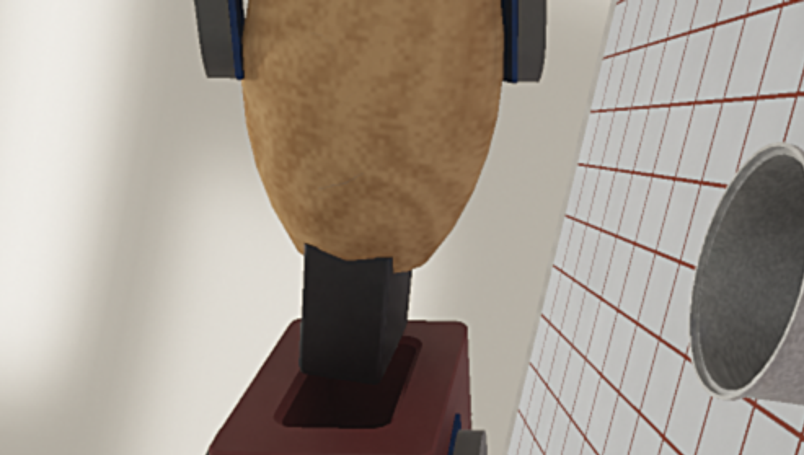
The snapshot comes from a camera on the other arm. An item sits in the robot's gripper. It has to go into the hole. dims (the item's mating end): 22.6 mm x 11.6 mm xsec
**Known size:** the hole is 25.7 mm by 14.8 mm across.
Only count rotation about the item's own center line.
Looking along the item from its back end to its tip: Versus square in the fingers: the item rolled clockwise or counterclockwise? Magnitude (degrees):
Clockwise, 15 degrees

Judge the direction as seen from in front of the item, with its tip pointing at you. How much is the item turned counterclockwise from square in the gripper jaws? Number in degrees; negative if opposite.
15

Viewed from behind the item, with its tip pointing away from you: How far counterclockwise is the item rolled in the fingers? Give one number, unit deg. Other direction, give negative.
-15

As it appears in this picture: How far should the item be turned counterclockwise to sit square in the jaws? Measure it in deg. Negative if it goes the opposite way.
15
